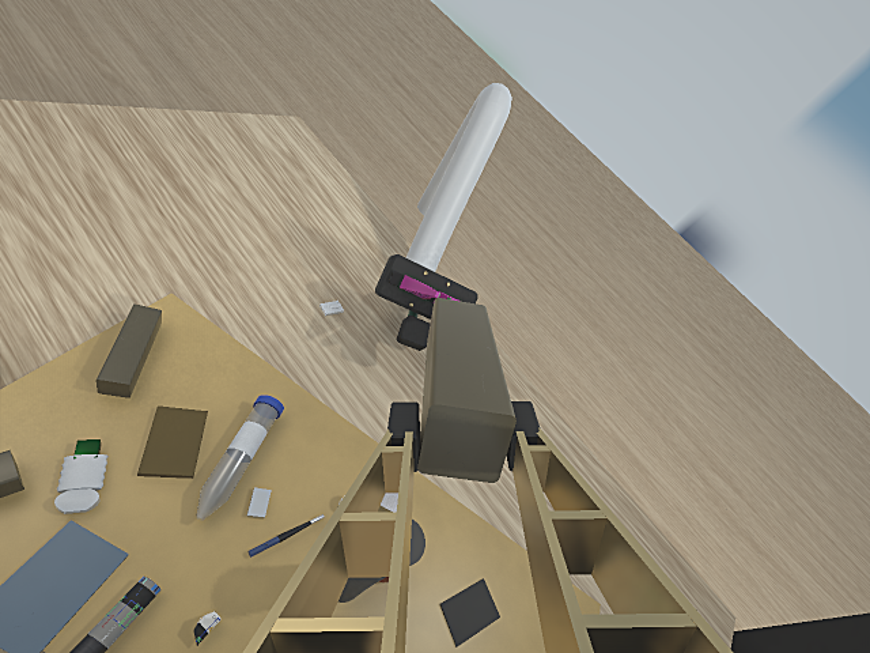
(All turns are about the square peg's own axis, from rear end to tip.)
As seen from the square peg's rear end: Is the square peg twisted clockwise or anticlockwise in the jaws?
clockwise
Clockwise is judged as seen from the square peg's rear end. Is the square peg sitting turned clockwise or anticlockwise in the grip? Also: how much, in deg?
clockwise, 10 degrees
